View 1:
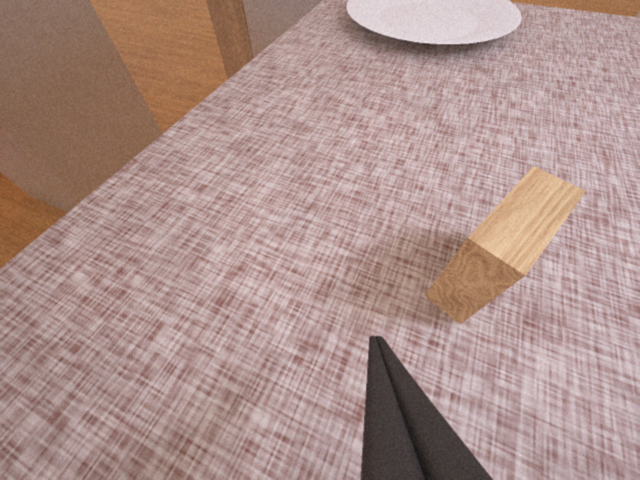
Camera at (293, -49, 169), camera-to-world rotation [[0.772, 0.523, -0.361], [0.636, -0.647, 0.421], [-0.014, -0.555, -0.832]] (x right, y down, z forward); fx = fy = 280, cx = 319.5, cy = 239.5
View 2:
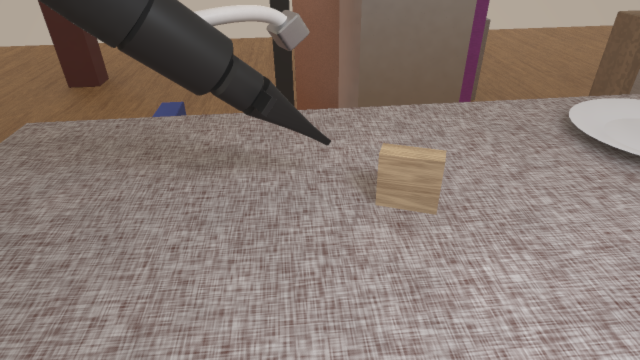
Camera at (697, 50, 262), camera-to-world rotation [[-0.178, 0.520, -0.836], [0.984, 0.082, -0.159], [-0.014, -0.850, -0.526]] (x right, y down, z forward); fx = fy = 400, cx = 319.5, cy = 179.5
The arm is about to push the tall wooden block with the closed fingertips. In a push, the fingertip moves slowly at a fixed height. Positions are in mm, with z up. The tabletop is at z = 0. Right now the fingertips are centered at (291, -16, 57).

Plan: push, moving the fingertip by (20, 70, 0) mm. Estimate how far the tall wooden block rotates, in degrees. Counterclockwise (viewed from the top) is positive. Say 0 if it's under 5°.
0

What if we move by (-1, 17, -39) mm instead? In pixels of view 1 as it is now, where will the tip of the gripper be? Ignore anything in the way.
(380, 334)

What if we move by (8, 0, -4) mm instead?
(390, 359)

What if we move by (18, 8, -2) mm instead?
(425, 357)

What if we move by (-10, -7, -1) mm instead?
(342, 340)

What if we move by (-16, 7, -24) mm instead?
(348, 320)

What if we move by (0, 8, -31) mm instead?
(374, 345)

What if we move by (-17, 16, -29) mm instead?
(356, 309)
